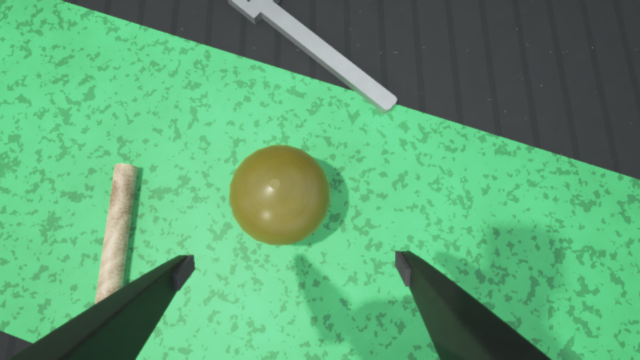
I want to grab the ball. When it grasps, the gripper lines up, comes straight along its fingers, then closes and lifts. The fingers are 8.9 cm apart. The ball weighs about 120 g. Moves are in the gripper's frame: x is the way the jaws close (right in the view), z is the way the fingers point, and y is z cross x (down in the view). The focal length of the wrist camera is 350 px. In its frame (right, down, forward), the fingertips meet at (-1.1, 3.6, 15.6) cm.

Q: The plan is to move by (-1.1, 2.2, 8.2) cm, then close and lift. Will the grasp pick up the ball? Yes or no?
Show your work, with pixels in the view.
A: Open fingertips: (221, 240) and (350, 238)
Their height above the table: 3.8 cm
Way in: clear.
The fingers overlap it by 1.1 cm from their tips.
They meet a corner or a slope.
That's too steep for friction to hold.
Answer: No

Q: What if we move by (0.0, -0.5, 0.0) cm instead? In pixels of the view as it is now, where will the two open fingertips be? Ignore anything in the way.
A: (194, 250) and (395, 246)

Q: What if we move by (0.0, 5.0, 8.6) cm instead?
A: (241, 274) and (365, 272)

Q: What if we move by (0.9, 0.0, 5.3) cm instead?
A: (240, 223) and (390, 220)

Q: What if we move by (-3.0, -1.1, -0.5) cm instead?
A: (118, 243) and (328, 239)
